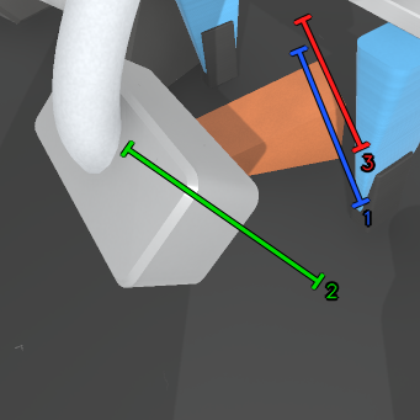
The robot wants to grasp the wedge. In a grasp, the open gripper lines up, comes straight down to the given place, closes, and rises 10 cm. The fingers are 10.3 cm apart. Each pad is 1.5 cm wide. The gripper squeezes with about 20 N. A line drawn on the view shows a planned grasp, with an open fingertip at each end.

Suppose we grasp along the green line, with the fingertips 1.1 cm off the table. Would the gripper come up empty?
Yes.
